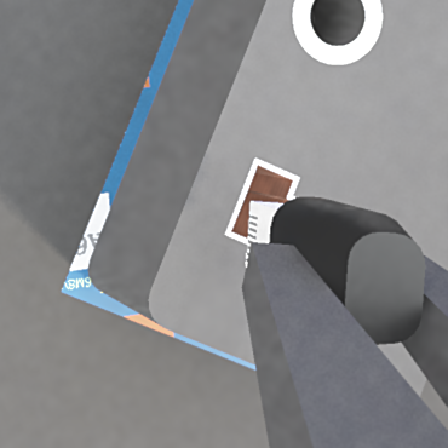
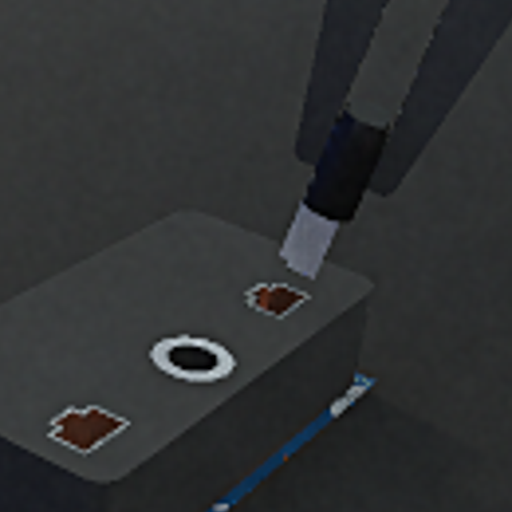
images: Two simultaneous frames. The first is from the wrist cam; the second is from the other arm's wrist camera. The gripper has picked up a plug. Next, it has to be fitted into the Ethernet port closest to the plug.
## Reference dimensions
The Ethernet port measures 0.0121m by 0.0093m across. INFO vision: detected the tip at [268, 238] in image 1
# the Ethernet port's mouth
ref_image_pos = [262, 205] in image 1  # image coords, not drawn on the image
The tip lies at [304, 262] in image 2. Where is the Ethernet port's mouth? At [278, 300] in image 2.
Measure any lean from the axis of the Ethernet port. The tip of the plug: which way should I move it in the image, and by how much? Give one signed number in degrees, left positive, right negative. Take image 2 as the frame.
-12°

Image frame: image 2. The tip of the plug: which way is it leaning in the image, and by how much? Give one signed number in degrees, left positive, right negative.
12°

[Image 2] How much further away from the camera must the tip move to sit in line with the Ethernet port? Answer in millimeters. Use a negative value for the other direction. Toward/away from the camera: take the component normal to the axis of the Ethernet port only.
-3.9

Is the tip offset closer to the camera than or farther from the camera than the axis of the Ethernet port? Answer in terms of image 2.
Farther

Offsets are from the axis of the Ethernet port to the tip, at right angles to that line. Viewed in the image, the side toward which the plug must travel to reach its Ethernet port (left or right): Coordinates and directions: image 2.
Left

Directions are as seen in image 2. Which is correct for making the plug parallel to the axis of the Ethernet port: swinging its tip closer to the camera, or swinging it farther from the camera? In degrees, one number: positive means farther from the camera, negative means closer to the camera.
-1

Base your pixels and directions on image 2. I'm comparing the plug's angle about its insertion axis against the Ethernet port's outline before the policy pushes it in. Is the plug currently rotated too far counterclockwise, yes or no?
Yes.

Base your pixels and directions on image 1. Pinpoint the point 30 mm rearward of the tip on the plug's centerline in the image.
[356, 276]

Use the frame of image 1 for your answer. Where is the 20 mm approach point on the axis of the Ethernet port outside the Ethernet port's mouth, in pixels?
[339, 224]

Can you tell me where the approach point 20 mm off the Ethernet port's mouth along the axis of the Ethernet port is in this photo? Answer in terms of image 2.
[293, 216]

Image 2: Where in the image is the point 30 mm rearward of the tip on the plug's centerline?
[356, 143]

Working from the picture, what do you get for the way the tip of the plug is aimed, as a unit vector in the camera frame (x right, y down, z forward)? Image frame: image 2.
[-0.35, 0.81, 0.48]

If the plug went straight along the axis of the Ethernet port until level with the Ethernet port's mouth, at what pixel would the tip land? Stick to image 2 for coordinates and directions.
[298, 295]

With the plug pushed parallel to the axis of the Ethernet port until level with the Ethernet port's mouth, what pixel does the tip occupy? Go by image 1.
[240, 230]
